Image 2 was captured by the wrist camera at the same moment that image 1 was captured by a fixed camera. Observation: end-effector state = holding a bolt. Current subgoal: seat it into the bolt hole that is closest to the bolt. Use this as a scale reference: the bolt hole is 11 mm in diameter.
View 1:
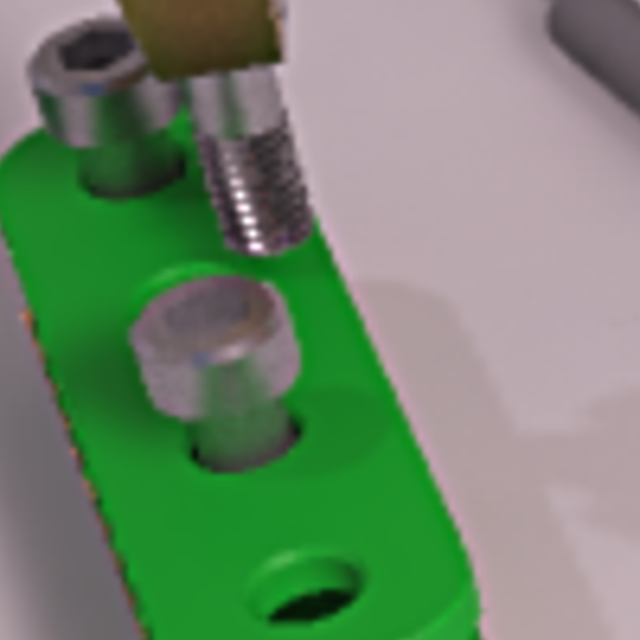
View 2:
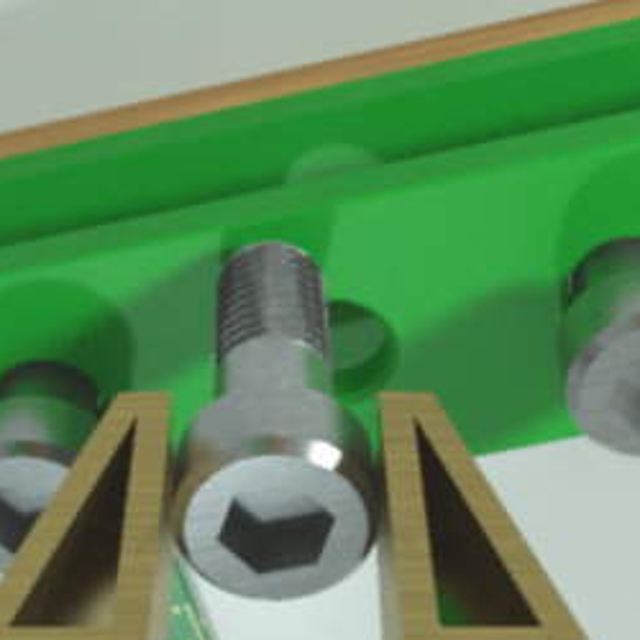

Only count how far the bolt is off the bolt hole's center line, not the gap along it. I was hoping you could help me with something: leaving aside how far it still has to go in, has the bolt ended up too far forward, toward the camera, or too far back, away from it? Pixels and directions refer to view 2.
forward
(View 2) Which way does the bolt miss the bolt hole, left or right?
left
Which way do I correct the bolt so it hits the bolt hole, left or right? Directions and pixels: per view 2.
right
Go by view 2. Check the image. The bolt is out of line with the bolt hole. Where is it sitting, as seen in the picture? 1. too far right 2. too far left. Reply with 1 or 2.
2
